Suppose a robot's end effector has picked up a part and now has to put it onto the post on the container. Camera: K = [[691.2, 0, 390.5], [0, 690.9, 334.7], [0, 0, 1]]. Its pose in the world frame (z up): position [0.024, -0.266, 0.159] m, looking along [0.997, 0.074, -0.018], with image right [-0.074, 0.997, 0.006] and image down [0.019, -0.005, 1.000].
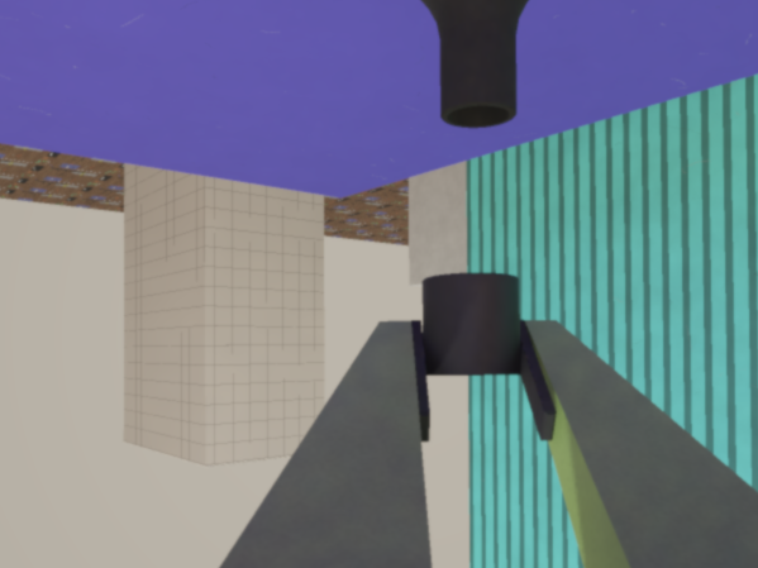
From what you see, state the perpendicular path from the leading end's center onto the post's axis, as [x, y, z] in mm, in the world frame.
[2.1, 2.4, 0.0]
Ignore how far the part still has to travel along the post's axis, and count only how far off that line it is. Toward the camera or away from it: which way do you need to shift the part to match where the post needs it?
Away
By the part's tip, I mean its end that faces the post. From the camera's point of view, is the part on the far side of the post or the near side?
The near side
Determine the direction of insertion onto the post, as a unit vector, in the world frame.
[0.00, 0.00, -1.00]
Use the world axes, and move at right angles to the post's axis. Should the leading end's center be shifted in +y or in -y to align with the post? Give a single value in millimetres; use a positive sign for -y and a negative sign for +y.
-2.4
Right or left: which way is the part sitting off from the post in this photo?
left
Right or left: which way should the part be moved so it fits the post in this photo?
right
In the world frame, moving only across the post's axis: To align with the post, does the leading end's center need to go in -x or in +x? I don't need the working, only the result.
+x
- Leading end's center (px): (470, 279)
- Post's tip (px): (478, 116)
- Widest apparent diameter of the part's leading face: 96 px
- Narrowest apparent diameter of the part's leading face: 13 px
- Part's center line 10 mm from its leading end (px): (470, 328)
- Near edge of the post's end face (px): (478, 103)
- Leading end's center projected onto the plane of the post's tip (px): (468, 112)
